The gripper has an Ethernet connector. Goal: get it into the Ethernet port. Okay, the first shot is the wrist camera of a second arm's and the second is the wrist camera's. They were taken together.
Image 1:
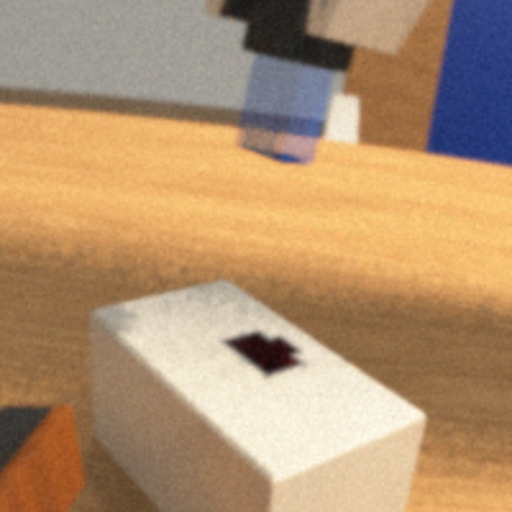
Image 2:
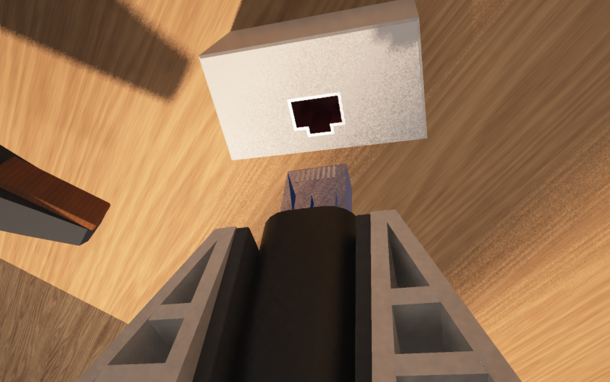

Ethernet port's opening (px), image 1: (262, 352)
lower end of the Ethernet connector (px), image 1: (272, 155)
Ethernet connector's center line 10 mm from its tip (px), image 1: (287, 92)
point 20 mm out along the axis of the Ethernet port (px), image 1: (274, 241)
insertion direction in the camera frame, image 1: [-0.16, 0.89, 0.43]
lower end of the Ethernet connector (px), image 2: (320, 179)
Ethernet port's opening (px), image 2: (316, 112)
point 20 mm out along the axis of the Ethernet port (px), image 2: (304, 146)
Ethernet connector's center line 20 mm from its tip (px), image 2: (312, 257)
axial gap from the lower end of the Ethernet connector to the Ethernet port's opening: 0.0323 m
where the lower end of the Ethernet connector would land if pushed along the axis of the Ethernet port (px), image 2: (336, 116)
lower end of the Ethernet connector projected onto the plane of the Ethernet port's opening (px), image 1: (254, 337)
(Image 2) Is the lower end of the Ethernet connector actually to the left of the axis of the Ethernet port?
no
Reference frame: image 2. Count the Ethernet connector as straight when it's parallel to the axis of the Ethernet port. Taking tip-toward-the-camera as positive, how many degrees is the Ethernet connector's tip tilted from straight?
7.2 degrees
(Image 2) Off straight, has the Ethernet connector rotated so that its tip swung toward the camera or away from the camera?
Toward the camera
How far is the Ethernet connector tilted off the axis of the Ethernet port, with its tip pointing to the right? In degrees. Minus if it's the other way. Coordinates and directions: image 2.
-5.8
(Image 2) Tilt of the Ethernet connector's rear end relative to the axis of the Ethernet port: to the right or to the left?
right
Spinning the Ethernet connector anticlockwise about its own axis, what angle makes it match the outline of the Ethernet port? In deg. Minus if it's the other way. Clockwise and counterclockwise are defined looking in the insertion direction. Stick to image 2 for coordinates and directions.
-0.7
